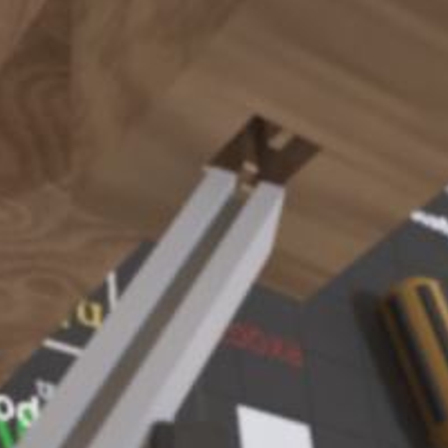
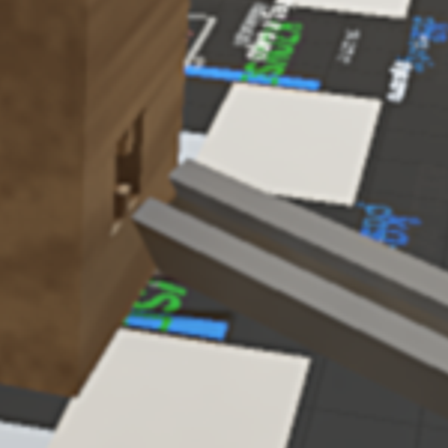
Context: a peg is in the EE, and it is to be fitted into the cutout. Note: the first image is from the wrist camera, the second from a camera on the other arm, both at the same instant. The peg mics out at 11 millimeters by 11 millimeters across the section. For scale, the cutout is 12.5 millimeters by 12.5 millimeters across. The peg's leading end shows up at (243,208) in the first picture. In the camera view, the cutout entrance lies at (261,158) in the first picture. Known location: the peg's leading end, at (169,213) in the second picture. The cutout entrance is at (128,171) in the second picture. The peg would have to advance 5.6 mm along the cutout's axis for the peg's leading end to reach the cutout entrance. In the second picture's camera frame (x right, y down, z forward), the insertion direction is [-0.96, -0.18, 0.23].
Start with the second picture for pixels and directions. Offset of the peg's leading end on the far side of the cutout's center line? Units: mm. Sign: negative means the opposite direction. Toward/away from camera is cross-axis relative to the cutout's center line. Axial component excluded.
2.2

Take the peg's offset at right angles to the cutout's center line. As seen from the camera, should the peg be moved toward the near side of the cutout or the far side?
near

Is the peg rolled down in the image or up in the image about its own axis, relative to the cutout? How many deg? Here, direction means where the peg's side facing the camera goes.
30° down

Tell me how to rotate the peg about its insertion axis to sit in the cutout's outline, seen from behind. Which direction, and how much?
Clockwise, 30 degrees

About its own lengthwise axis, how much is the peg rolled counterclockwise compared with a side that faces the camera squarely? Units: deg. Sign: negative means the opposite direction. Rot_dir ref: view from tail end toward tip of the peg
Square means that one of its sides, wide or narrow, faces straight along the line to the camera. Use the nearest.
-26

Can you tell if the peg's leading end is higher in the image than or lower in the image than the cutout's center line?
Lower

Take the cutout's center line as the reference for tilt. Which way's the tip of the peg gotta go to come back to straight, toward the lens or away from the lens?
Toward

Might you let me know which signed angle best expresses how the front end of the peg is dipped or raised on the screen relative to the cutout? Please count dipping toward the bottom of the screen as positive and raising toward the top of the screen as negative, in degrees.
-13°

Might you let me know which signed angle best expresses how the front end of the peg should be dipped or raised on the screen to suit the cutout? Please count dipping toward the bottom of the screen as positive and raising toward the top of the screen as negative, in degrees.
+13°

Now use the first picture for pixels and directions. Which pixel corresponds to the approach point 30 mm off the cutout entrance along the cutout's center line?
(278,324)

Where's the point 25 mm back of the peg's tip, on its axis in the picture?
(182,302)

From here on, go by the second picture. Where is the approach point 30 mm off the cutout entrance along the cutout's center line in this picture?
(363,208)

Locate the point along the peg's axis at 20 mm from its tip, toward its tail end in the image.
(289,270)

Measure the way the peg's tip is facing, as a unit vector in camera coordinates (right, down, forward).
[-0.71, -0.39, 0.59]

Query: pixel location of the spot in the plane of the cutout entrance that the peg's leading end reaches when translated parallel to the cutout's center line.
(127,206)

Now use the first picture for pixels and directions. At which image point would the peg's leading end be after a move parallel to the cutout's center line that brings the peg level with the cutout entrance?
(240,179)
